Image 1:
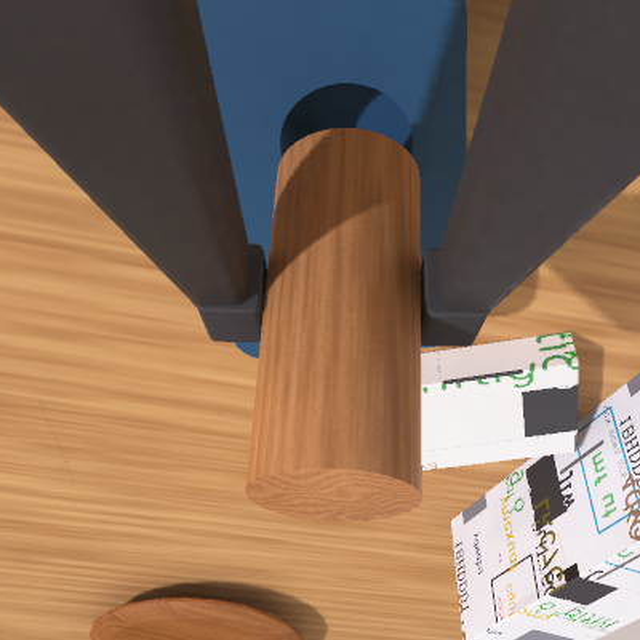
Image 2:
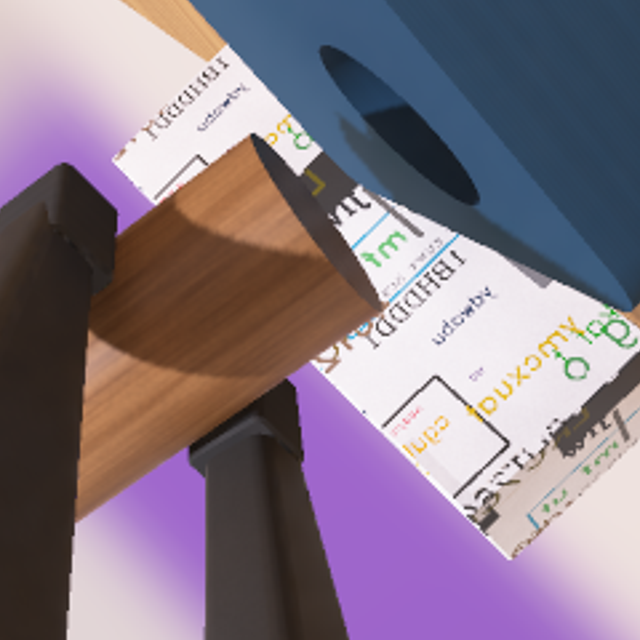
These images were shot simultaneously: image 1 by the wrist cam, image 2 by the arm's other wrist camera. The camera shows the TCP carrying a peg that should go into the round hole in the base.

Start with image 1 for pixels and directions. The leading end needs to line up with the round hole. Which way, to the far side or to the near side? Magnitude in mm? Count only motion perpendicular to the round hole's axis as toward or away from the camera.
2.1 mm to the far side

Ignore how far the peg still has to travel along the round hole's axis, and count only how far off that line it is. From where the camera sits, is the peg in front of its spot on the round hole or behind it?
in front

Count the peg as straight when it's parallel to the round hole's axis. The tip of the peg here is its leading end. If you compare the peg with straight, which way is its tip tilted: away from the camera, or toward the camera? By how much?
Toward the camera, 15 degrees

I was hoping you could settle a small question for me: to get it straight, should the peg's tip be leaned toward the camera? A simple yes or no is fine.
No

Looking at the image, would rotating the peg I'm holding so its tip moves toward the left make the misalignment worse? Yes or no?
No

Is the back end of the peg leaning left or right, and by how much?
Left, 2°
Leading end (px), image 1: (348, 180)
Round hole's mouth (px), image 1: (346, 146)
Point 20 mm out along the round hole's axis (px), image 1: (346, 208)
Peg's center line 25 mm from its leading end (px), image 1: (343, 297)
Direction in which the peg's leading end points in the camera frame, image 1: [0.04, -0.90, 0.43]
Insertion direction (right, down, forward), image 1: [0.00, -0.76, 0.65]
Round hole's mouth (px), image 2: (397, 126)
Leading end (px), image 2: (317, 221)
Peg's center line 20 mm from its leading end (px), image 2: (184, 318)
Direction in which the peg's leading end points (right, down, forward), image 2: [0.78, -0.57, -0.27]
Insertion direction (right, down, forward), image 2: [0.71, -0.70, -0.06]
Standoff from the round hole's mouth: 14.7 mm
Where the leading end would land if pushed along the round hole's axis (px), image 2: (407, 132)
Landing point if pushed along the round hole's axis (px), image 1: (348, 137)
